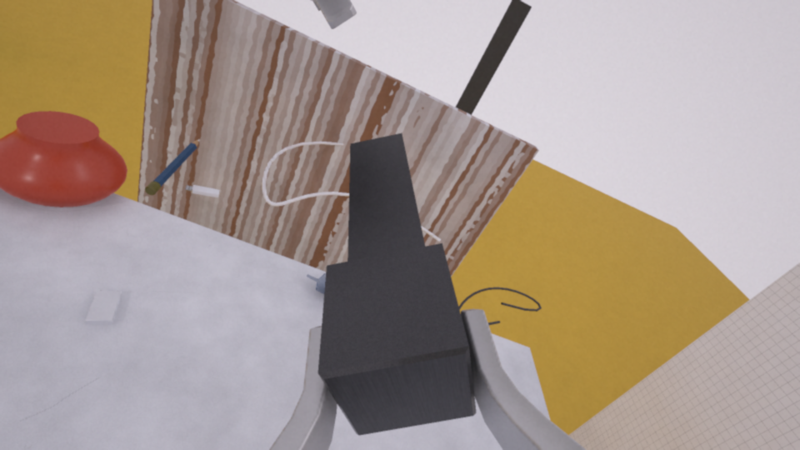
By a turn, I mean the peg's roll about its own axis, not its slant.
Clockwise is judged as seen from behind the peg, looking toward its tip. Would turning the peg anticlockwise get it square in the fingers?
no
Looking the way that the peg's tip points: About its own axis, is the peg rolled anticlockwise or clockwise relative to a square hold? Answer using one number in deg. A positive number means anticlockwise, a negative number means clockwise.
7
